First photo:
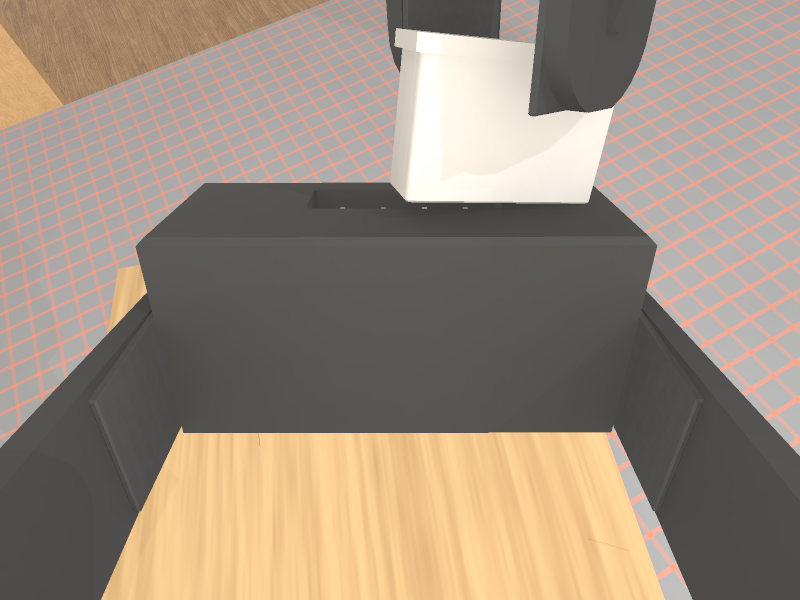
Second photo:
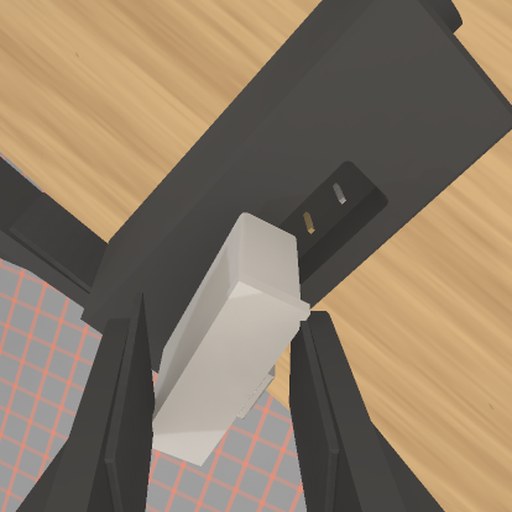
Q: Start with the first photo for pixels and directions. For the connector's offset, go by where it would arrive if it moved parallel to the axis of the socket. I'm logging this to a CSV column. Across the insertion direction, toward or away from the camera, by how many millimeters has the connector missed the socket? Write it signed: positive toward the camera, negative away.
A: 1.7
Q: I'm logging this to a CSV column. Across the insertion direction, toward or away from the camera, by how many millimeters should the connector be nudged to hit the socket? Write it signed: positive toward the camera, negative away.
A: -1.7
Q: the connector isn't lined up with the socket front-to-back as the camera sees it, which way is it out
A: forward, toward the camera
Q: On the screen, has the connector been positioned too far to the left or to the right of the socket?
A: It has been positioned too far to the right.
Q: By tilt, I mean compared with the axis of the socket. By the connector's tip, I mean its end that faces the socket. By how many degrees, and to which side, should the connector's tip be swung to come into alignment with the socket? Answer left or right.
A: 5.6 degrees, right
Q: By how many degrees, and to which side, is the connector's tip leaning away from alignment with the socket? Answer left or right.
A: 5.6 degrees, left
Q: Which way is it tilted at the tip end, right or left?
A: left
